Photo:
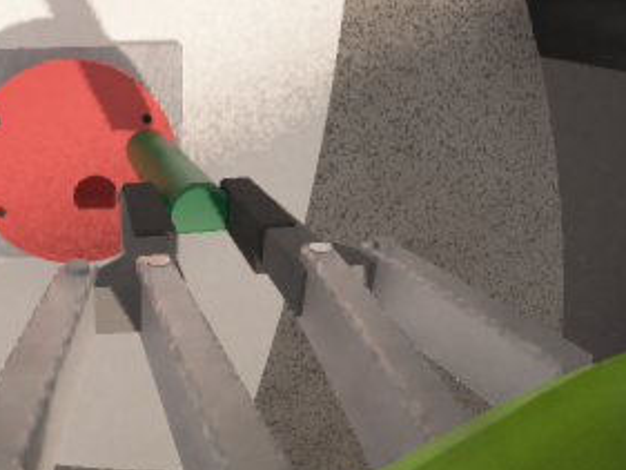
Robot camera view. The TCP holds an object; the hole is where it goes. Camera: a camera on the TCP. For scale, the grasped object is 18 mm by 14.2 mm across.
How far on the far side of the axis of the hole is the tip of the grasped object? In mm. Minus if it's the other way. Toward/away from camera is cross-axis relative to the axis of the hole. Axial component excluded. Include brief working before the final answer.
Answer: Tip at (147,149), hole at (95,196)
Gap along the axis ≈ 11.3 mm
Pushed straight in, it lands at (145,143)
Its miss has a component of 43.3 px to the near side
Scale that way ≈ 2.27 px/mm
Offset = 43.3 / 2.27 = 19.1 mm
So: -19.1
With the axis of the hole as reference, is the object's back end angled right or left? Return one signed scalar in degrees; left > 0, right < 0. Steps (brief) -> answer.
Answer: Tip at (147,149)
50 mm back along its center line: (175,185)
If it were straight, that would be at (163,186)
The difference has a component of 12.9 px right
At about 3.2 px/mm, that's 12.9 / 3.2 = 4.0 mm
Its back end leans asin(4.0 / 50) = 5° that way, so its tip points left
So: -5
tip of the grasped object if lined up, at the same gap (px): (95,205)
